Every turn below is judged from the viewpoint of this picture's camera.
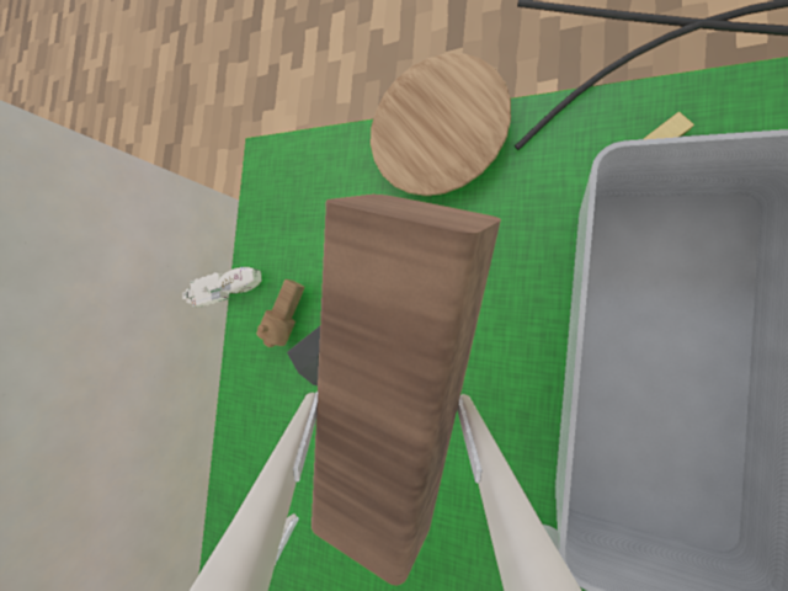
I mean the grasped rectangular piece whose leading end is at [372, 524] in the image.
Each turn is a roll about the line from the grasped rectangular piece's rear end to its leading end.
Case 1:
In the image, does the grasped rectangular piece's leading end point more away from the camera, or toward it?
Away

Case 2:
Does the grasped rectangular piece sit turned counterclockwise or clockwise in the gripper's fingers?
Clockwise

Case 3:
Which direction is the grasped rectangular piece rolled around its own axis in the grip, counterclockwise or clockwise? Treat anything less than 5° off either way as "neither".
Clockwise
